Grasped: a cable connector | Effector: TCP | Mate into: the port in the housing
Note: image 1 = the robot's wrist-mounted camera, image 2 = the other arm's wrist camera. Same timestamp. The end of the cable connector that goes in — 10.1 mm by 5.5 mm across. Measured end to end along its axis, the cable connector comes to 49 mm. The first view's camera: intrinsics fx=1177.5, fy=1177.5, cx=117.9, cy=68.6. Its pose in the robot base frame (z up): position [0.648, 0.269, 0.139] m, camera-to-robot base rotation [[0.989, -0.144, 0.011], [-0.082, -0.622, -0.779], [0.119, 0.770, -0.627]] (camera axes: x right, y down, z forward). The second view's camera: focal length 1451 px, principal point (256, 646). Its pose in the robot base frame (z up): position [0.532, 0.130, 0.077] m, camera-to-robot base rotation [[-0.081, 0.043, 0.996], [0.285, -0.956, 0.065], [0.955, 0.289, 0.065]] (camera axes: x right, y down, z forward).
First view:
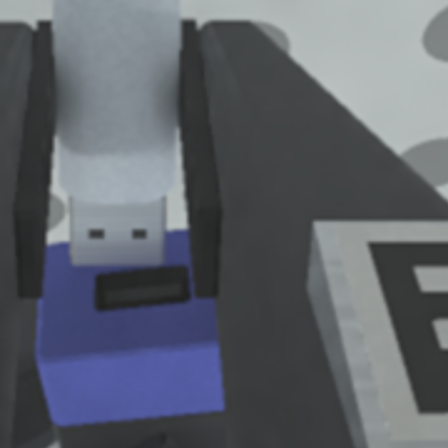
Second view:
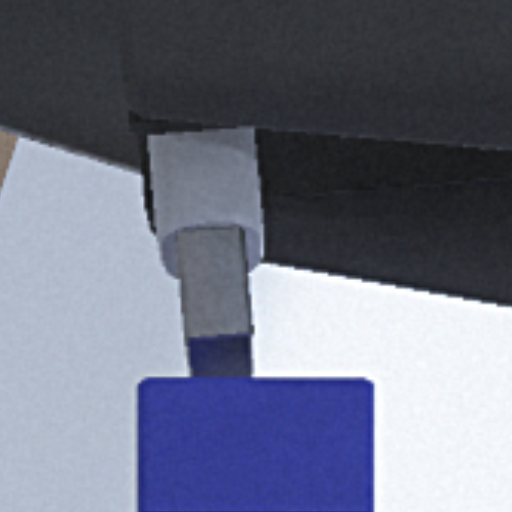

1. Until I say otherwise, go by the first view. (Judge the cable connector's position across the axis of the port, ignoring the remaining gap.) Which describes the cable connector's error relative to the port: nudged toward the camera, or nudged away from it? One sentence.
It's nudged away from the camera.
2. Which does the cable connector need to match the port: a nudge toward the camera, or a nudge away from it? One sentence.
It needs a nudge toward the camera.
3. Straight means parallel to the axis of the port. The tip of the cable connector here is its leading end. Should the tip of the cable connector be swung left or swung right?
It should be swung right.
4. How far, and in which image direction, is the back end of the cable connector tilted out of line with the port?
8° to the right
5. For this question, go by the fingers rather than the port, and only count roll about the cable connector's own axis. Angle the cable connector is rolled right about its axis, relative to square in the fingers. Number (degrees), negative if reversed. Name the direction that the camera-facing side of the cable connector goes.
0
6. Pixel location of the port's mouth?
(141, 287)
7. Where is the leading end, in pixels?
(117, 250)
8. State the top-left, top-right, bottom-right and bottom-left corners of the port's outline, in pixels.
(94, 273), (188, 263), (191, 302), (93, 312)
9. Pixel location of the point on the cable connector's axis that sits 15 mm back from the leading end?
(117, 132)
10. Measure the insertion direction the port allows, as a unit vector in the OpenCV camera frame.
[0.13, 0.81, 0.57]
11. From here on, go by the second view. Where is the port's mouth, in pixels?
(256, 404)
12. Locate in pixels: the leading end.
(221, 360)
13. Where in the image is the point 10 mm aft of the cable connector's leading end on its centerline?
(210, 242)
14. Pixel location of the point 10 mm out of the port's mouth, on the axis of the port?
(256, 282)
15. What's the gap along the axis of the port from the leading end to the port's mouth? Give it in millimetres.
3 mm
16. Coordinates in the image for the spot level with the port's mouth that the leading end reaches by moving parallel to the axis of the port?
(221, 399)
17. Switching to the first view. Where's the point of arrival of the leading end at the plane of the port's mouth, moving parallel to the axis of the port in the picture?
(121, 271)
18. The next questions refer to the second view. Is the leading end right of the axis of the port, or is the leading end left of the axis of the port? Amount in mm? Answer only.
3 mm left
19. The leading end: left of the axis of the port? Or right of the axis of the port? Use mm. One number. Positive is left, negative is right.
3
